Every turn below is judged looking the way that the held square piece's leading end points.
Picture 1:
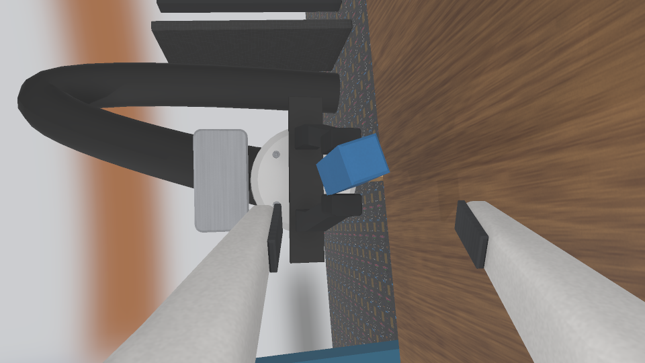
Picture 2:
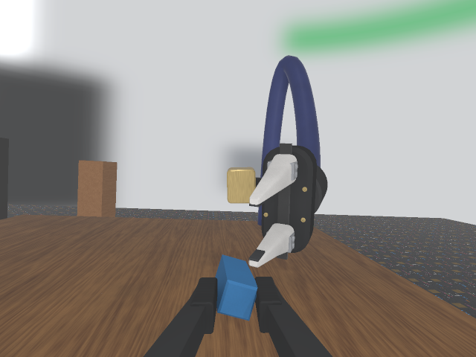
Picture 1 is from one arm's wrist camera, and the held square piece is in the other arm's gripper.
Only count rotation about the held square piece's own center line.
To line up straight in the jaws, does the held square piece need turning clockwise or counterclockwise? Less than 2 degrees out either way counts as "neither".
counterclockwise
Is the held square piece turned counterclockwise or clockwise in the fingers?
clockwise
